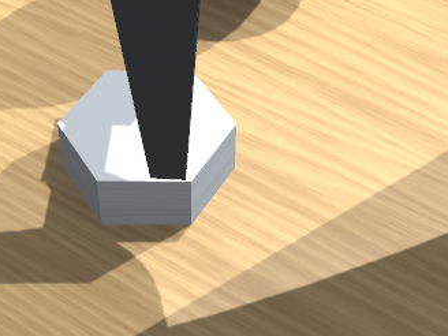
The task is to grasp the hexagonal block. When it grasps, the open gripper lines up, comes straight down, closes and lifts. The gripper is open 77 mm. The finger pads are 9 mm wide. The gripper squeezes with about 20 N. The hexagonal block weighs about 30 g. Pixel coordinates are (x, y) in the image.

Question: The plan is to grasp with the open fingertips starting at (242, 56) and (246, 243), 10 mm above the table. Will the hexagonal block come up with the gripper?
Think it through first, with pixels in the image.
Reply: Way in: clear.
The fingers overlap it by 9 mm from their tips.
They only catch its edge, so the first finger pushes it aside.
Answer: No.
